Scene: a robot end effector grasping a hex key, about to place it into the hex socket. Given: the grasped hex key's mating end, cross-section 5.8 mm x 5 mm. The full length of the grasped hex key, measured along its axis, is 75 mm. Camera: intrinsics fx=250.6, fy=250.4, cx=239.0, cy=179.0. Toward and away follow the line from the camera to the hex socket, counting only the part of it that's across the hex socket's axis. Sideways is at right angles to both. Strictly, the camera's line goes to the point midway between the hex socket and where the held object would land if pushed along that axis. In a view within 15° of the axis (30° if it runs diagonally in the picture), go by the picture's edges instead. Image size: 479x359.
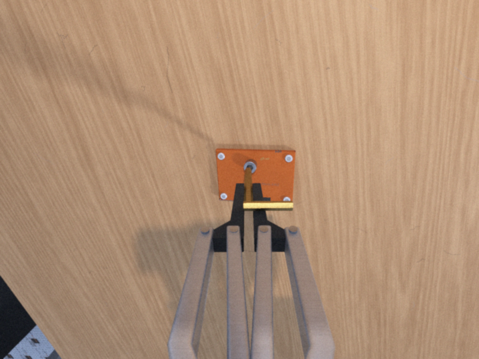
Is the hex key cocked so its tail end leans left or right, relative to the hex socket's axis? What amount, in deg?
right, 7 degrees
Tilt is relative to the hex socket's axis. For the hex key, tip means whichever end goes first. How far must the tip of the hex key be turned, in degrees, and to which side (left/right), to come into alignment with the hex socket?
7 degrees, right
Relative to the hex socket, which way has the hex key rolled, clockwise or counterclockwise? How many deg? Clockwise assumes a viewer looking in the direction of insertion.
Can't tell exactly from this view: probably between 16 degrees clockwise and 24 degrees counterclockwise. A closer look or another angle would help.
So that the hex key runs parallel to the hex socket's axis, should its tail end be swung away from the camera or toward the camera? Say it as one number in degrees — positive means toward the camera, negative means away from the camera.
-8
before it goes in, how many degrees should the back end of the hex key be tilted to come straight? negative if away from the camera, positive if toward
-8°
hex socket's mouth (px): (249, 167)
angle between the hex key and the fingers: 14 degrees
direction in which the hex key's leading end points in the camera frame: [0.03, -0.33, 0.95]
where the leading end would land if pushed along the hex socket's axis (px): (249, 166)
